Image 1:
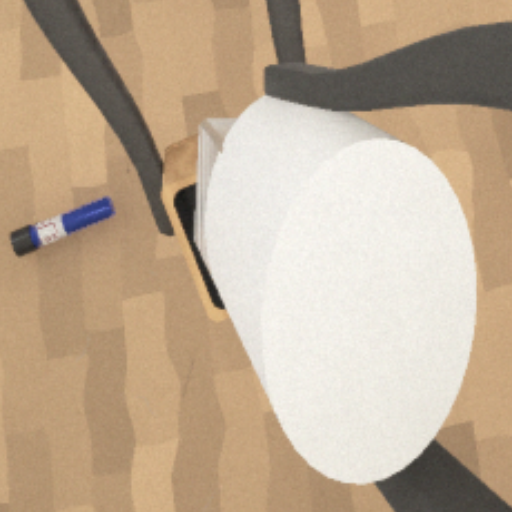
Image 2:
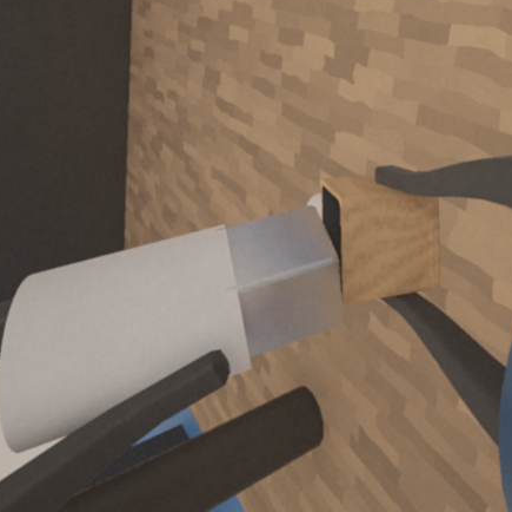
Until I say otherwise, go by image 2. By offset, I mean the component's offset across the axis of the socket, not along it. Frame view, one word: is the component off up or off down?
down

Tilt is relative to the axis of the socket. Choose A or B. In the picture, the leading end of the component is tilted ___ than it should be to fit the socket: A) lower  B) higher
B

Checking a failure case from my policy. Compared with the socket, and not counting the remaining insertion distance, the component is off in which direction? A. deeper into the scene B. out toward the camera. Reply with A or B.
B

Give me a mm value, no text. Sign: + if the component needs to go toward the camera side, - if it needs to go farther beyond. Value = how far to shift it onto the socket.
-10

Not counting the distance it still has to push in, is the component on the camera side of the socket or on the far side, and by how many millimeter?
On the camera side, 10 mm.
